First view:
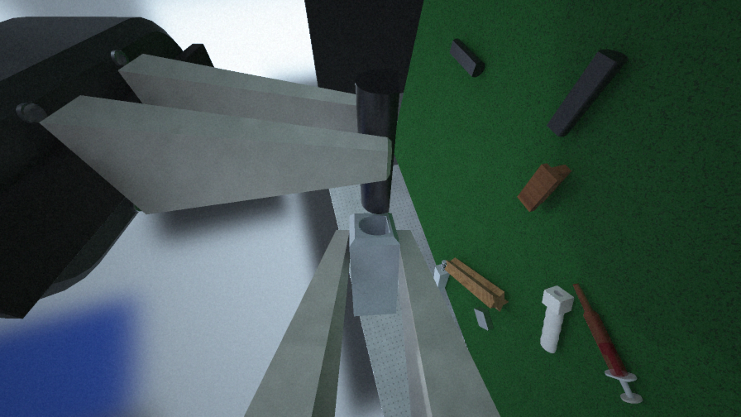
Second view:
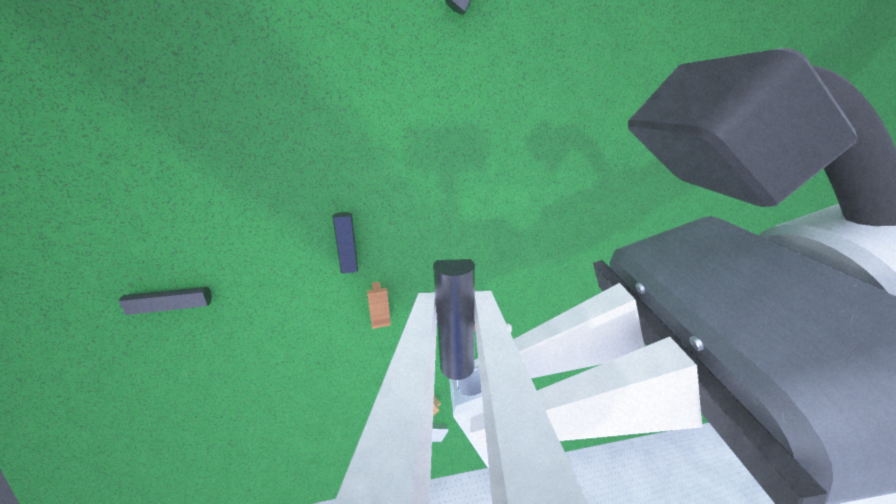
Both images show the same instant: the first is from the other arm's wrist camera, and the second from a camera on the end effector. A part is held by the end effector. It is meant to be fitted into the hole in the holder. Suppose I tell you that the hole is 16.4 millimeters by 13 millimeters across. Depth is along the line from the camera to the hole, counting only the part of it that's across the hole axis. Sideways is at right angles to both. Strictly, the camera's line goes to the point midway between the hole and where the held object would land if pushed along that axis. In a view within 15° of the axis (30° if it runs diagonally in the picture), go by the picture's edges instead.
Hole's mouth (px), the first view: (377,224)
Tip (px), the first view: (378,200)
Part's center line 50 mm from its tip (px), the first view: (382,88)
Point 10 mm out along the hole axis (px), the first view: (377,205)
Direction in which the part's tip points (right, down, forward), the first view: [0.00, 0.62, 0.78]
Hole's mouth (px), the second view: (473,379)
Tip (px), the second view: (457,365)
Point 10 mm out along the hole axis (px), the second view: (465,364)
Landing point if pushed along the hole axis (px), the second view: (465,380)
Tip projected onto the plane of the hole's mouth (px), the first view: (378,219)
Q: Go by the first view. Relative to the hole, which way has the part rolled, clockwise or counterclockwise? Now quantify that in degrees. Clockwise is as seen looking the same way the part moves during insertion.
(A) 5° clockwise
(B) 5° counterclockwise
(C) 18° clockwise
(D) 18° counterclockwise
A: A
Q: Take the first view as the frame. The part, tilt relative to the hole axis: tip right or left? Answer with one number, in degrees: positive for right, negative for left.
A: -1
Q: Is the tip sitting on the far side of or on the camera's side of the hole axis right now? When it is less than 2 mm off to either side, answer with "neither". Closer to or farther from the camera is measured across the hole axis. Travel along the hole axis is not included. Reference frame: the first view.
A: Far side
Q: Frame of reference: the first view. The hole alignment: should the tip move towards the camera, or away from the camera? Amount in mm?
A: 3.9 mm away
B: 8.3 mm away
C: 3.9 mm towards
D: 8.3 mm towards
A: C
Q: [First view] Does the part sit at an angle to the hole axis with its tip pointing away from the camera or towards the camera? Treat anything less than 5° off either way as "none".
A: Away
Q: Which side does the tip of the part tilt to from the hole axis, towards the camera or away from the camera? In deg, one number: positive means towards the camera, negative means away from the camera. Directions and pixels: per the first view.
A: -21
